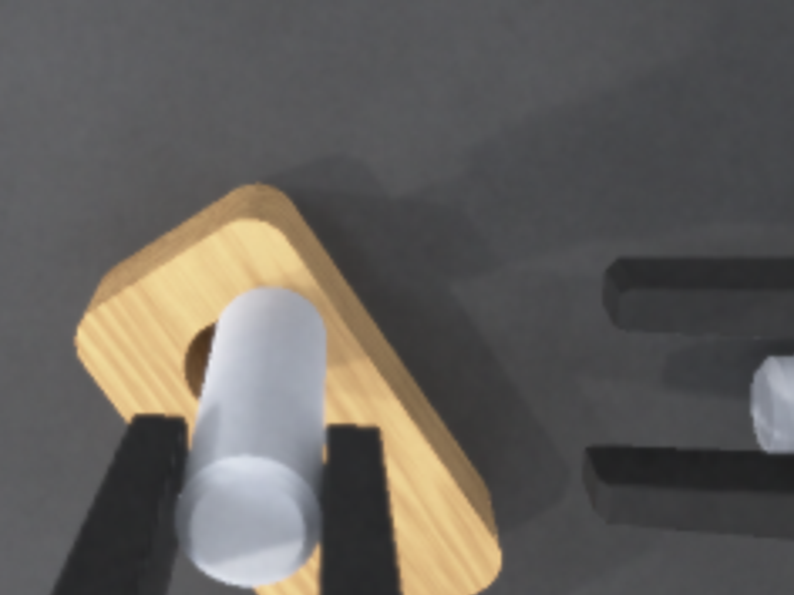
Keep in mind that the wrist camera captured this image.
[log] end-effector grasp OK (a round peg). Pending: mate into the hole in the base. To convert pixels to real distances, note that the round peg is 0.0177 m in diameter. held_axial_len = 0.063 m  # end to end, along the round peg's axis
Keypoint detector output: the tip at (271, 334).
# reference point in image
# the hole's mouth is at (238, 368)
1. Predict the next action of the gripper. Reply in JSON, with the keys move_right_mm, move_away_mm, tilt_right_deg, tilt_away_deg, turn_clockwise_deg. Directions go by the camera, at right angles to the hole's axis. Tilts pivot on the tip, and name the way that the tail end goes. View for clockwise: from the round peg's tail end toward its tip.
{"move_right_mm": -4.4, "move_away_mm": 7.0, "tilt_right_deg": 0, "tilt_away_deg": 0, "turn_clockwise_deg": 0}

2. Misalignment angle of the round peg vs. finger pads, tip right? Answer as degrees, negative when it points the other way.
-0.6
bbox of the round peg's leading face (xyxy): [229, 294, 313, 373]
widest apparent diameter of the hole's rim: 110 px
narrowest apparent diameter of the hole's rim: 100 px
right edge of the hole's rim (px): (292, 377)
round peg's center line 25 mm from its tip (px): (263, 397)
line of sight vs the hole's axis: 23.4 degrees
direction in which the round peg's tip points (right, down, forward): [0.07, -0.34, 0.94]
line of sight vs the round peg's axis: 21.7 degrees
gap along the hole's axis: 0.2 mm
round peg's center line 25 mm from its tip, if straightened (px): (262, 397)
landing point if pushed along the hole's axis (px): (271, 333)
